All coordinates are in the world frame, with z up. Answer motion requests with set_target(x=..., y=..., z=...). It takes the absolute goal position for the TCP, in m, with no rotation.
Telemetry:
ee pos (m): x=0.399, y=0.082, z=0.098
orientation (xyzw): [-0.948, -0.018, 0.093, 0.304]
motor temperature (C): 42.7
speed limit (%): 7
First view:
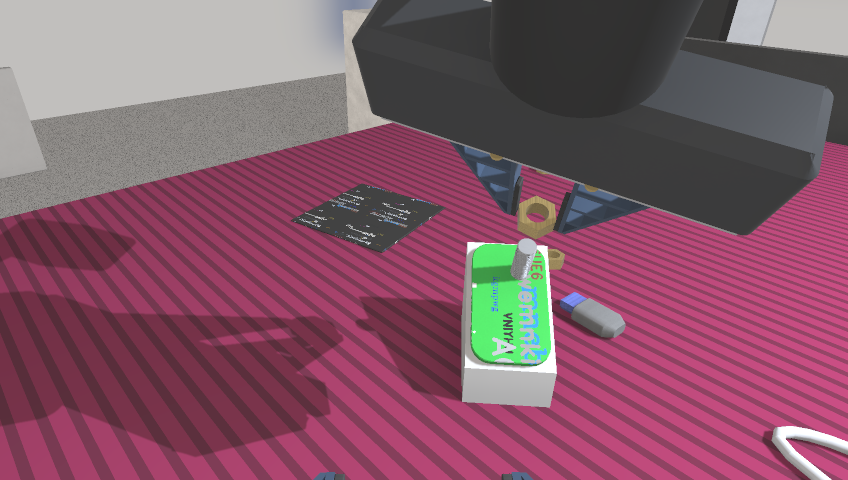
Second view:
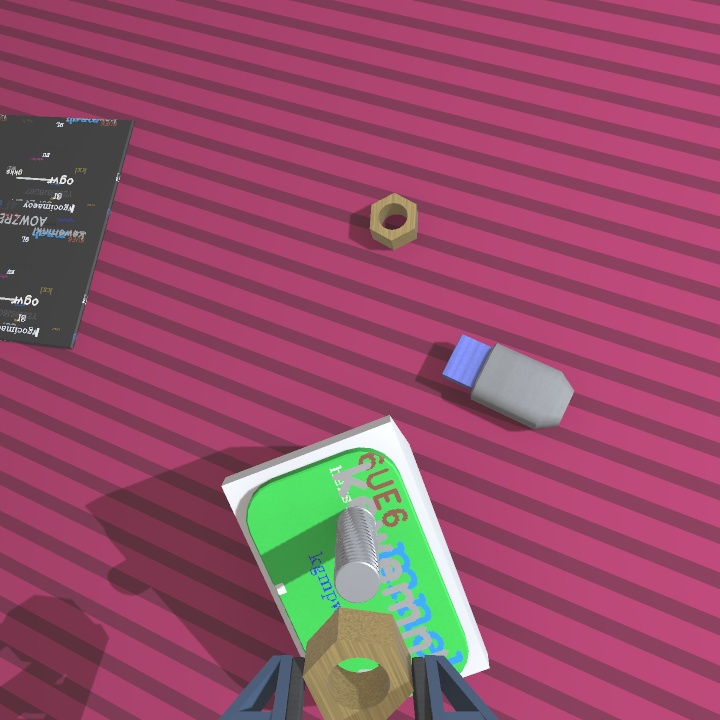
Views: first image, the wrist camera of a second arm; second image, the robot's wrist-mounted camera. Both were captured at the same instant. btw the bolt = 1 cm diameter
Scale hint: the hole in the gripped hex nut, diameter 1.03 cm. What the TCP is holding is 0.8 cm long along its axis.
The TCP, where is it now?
x=0.399, y=0.082, z=0.098
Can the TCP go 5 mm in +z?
set_target(x=0.399, y=0.082, z=0.103)
